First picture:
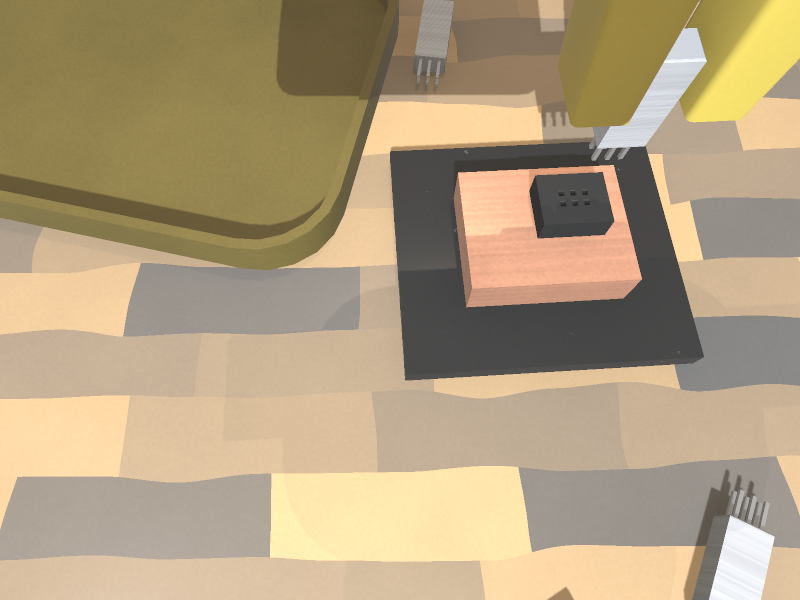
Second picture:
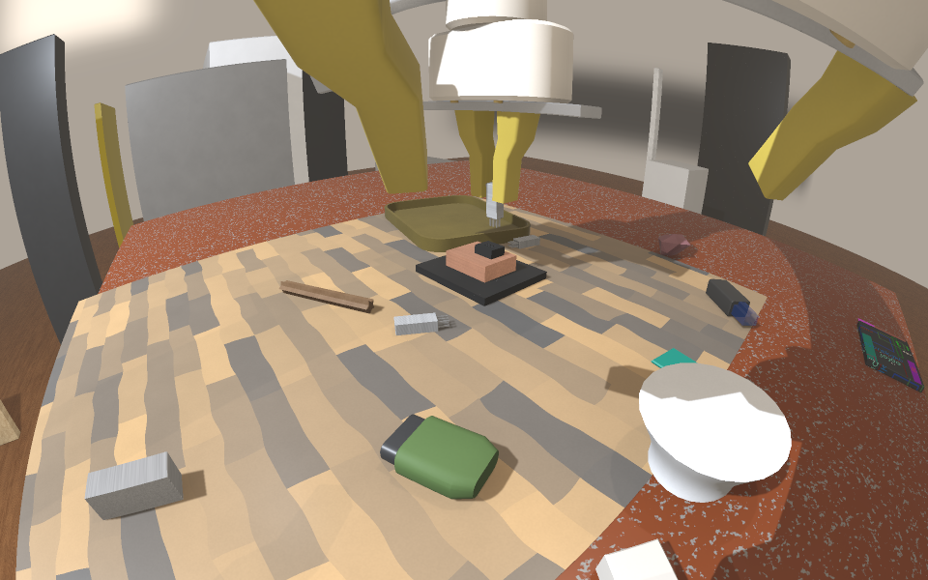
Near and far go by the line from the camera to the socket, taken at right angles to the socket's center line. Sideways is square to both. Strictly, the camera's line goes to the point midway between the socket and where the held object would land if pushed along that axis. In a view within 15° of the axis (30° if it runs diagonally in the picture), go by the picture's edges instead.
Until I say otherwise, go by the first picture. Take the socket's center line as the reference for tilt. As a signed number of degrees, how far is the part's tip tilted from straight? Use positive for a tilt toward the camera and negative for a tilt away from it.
-3.0°
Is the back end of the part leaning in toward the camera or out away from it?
toward
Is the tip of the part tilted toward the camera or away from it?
away
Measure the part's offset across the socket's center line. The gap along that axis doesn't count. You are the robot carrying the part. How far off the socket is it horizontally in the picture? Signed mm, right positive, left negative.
+1 mm
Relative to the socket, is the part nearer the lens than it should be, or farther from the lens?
Farther
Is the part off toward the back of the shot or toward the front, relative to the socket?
Toward the back
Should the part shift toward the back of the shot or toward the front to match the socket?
Toward the front
